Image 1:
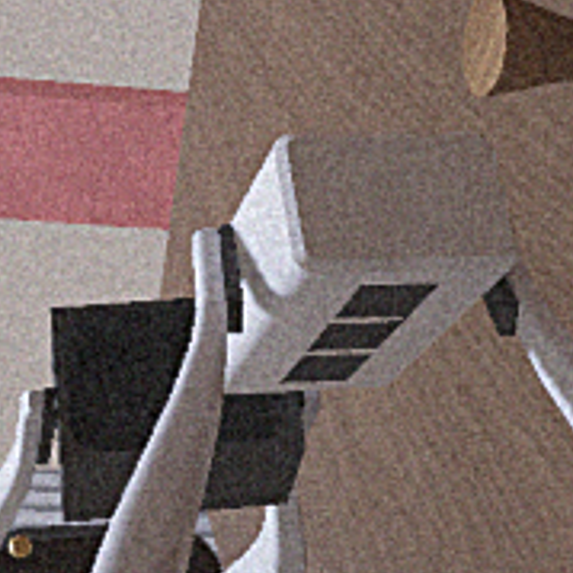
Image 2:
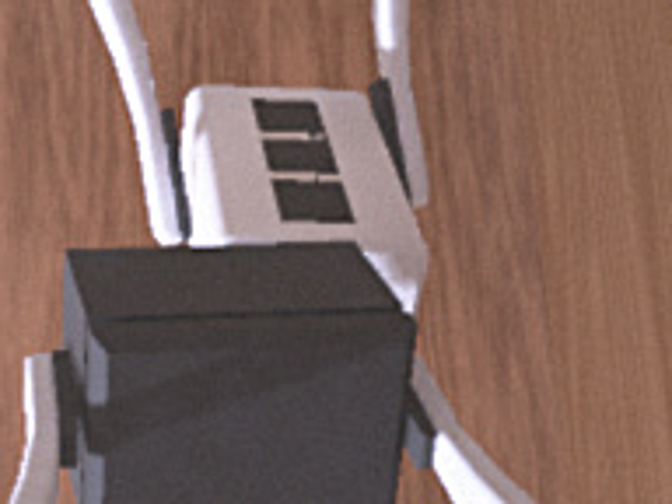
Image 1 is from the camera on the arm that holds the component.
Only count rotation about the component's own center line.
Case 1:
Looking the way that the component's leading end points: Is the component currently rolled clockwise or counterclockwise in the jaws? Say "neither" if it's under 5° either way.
Counterclockwise
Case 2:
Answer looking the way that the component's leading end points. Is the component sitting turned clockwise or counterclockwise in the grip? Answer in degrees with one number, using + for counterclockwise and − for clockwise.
6.4
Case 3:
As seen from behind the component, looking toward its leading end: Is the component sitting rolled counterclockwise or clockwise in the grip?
Counterclockwise
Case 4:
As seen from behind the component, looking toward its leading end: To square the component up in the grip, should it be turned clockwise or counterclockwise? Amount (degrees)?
Clockwise, 6.4°
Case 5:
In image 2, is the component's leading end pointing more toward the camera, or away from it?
Toward
